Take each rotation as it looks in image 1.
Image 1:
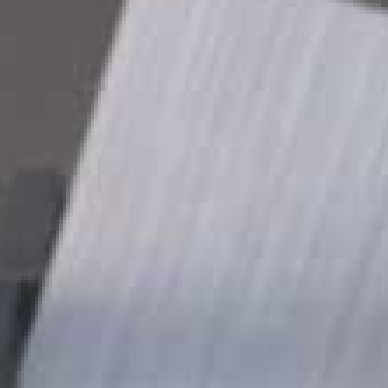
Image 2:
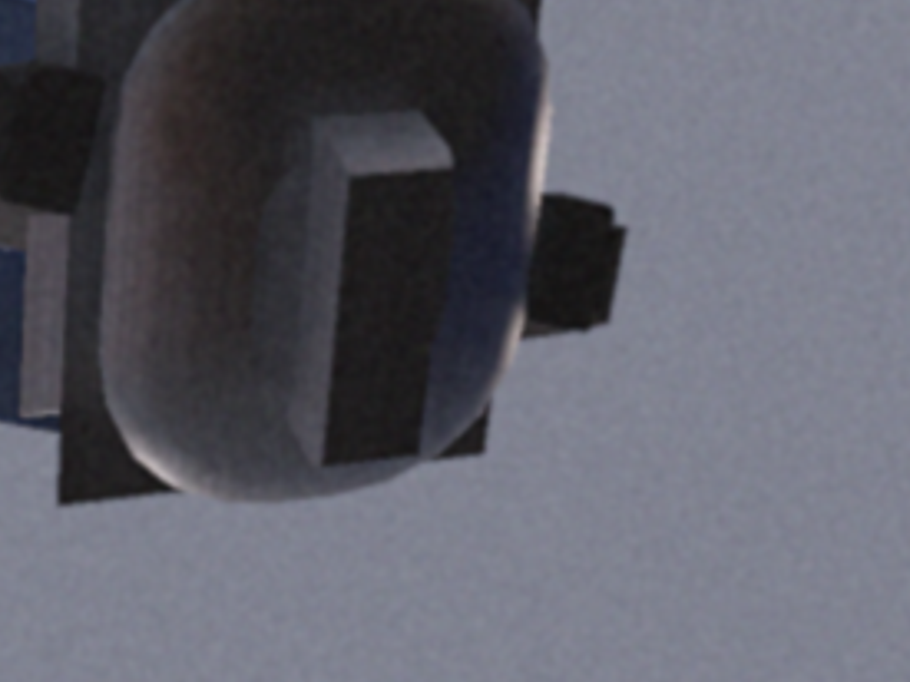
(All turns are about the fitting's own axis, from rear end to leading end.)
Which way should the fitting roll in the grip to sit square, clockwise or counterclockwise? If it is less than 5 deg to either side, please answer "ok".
counterclockwise
